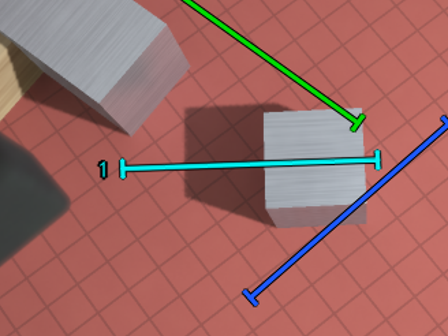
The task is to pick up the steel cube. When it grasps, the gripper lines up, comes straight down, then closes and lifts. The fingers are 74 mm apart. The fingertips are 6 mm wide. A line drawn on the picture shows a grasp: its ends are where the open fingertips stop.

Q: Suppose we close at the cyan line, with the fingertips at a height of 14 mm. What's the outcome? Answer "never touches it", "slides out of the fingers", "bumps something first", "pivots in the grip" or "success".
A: success
